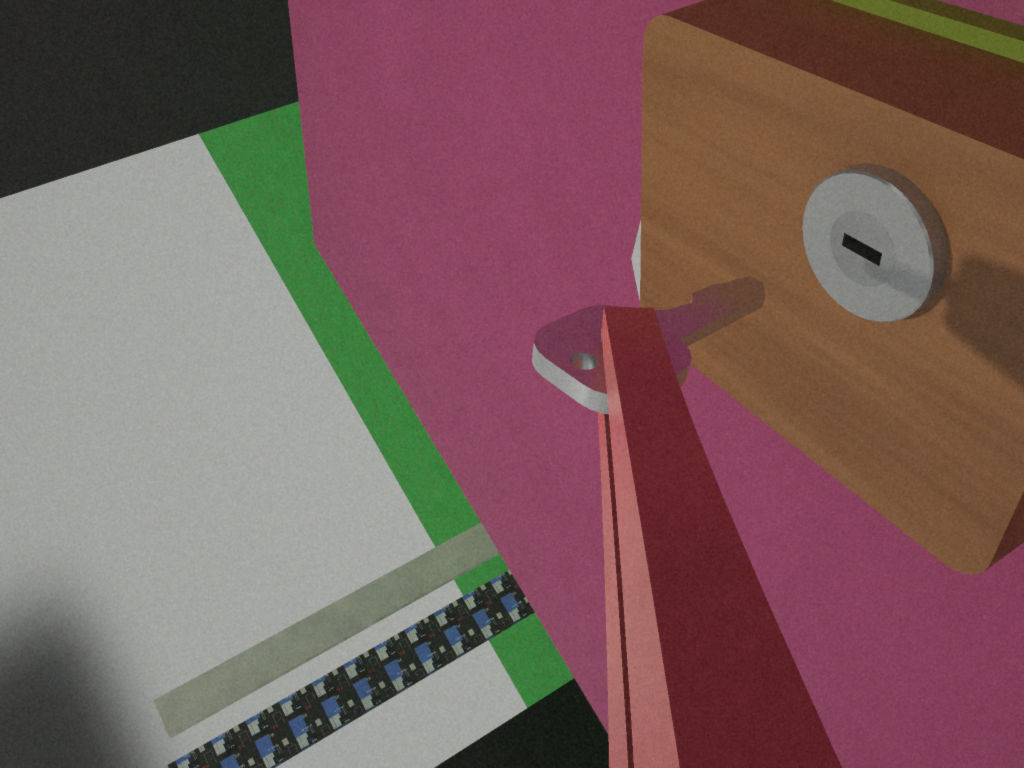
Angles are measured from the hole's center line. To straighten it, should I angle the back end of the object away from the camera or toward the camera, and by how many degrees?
Away from the camera, 14 degrees

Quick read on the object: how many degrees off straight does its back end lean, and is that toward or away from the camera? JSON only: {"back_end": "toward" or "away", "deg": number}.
{"back_end": "toward", "deg": 14}

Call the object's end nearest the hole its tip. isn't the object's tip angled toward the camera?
no

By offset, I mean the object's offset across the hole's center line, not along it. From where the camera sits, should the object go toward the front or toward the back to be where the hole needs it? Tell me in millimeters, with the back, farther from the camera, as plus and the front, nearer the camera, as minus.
-2 mm

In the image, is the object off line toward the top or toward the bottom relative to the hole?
Toward the top

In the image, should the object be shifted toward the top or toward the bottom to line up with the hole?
Toward the bottom
